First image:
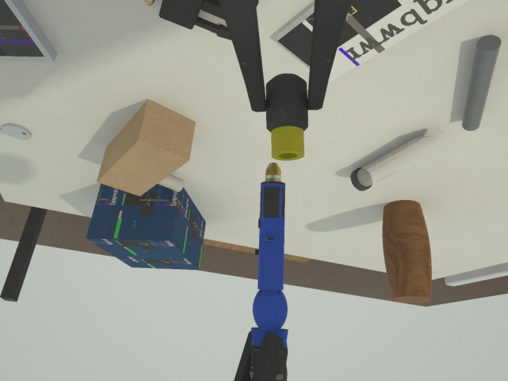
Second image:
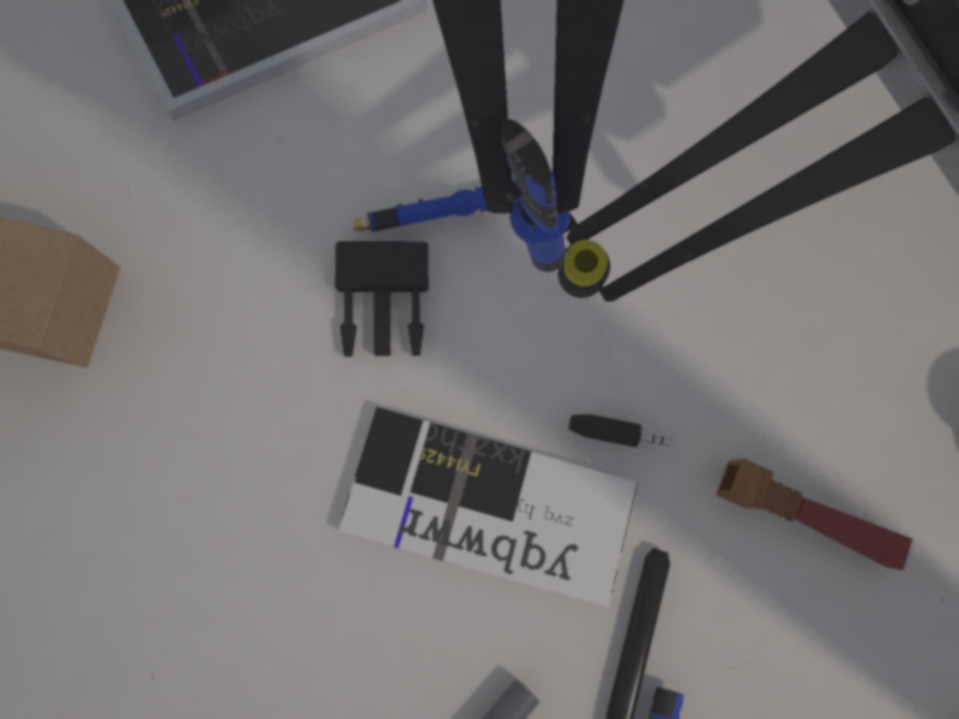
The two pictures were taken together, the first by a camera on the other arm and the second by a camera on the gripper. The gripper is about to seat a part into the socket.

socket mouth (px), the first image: (287, 155)
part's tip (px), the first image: (273, 163)
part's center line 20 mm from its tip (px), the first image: (272, 224)
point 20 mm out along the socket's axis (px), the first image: (289, 220)
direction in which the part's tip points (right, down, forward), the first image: [0.03, -0.98, 0.19]
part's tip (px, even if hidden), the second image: (549, 260)
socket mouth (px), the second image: (586, 261)
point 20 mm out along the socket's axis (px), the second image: (590, 246)
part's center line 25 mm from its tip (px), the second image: (544, 238)
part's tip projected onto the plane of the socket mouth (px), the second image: (549, 260)
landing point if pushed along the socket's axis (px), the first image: (273, 163)
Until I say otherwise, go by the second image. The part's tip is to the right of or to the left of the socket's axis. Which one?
left
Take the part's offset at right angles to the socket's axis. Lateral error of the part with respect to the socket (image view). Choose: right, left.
Left
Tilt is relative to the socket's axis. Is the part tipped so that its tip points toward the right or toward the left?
Its tip points toward the right.
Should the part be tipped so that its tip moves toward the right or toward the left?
Its tip should move toward the left.
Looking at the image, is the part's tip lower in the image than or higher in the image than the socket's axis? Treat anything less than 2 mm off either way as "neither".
neither
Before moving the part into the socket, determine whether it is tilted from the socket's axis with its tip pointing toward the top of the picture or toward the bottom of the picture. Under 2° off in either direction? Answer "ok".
ok
